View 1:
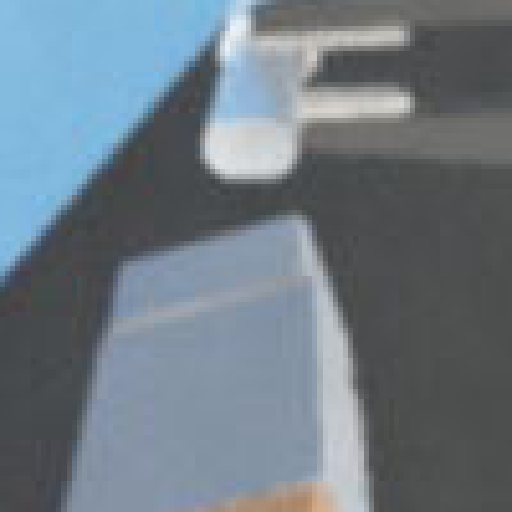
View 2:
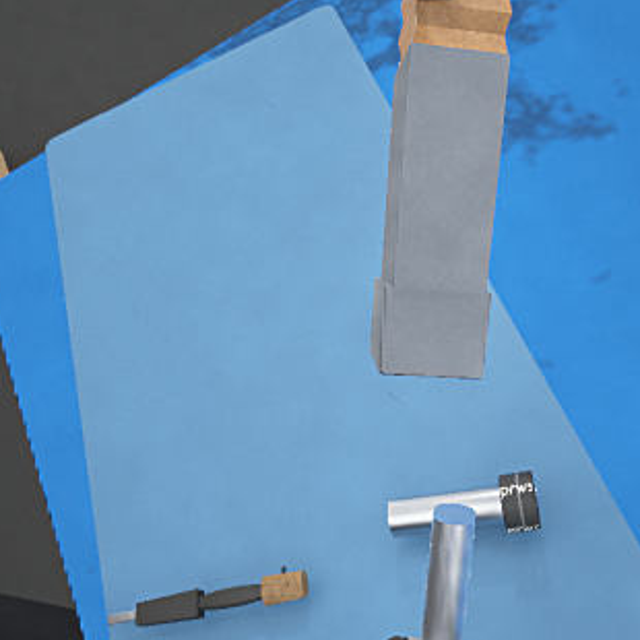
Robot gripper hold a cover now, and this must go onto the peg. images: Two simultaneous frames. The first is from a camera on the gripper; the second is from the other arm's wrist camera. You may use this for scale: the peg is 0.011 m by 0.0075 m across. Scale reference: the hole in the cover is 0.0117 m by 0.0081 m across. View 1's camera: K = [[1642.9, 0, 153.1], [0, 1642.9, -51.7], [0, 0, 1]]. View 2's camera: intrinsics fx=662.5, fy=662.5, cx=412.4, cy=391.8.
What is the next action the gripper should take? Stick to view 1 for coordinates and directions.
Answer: Tilt the cover's back end 3.2° left, pivoting on its leading end. Roll it 15.8° clockwise, as seen from its back end. Shift the cover 2 mm left and 8 mm to the near side. Then guide it straight on.
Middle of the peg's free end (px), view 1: (249, 148)
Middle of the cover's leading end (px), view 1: (234, 309)
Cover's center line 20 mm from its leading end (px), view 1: (228, 407)
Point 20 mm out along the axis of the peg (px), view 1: (236, 216)
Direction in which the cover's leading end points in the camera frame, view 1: [0.07, -0.25, 0.97]
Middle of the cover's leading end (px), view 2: (422, 364)
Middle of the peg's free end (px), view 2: (454, 513)
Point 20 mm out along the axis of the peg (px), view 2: (466, 403)
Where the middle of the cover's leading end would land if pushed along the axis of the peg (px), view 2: (409, 507)
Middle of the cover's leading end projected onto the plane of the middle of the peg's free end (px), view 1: (252, 211)

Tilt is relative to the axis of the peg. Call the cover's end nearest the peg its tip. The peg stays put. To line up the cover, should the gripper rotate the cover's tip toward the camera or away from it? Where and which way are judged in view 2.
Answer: Rotate the tip 3.3° toward the camera.

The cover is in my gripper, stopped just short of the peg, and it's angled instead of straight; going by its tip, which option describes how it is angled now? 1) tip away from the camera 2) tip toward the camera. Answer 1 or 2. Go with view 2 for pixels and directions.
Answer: 1

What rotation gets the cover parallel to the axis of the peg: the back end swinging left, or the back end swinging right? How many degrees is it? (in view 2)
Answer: 0.4° right
